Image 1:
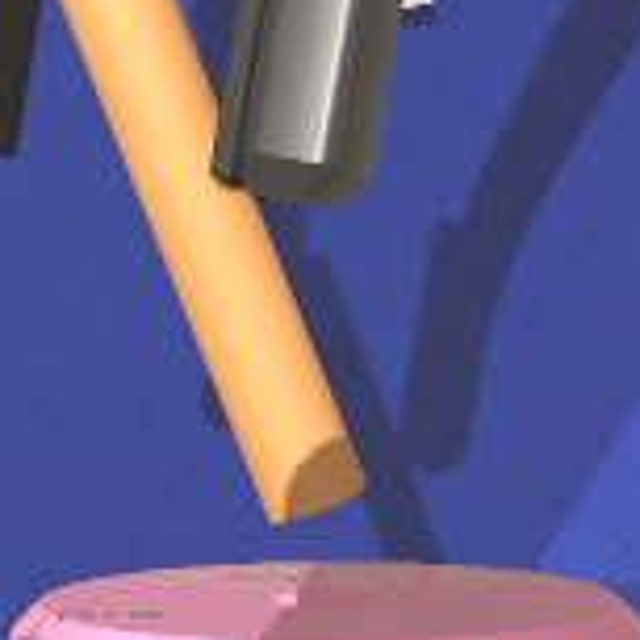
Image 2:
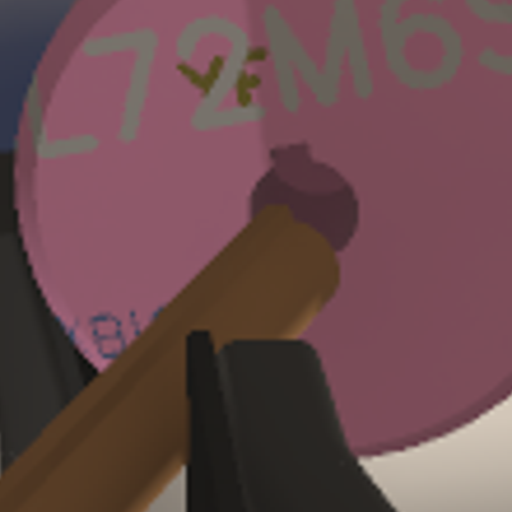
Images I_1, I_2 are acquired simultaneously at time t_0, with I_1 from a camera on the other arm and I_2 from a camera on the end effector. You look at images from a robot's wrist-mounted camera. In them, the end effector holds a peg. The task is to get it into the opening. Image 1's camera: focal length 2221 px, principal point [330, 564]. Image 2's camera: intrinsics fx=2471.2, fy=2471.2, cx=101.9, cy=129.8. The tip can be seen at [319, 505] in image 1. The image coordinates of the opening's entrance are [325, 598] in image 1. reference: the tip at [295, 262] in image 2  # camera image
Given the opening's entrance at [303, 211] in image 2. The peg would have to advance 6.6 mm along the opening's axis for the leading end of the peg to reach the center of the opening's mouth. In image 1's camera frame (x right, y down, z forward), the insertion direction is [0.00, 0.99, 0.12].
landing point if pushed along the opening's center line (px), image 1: [319, 601]

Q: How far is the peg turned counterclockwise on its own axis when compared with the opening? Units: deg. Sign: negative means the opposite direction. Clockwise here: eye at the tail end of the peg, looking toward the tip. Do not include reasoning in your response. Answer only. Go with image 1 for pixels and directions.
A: 2
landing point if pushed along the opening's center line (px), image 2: [302, 229]

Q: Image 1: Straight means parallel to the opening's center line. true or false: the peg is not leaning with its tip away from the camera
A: false

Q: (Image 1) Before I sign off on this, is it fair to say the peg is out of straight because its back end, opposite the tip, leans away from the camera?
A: No
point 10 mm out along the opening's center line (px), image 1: [324, 453]
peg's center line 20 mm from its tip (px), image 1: [209, 228]
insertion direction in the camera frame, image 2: [0.15, -0.32, 0.94]

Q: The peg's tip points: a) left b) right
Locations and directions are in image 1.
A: b

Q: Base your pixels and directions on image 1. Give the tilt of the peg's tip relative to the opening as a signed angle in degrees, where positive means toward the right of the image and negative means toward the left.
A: +21°

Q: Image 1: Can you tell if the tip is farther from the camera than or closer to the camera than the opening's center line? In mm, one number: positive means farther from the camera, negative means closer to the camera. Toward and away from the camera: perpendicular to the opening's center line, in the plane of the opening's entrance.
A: -1

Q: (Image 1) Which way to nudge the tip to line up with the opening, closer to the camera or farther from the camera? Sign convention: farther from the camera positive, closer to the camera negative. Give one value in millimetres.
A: 1
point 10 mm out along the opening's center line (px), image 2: [292, 261]

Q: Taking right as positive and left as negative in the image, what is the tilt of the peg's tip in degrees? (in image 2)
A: 18°
